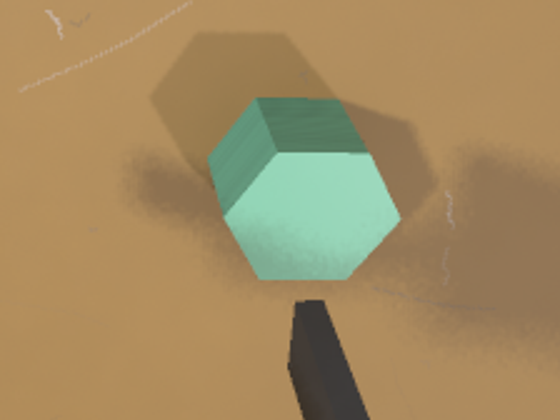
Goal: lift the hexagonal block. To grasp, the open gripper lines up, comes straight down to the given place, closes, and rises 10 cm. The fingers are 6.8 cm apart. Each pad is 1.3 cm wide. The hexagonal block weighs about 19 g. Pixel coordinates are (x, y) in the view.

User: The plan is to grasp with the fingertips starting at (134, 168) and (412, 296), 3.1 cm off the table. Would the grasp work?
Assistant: No
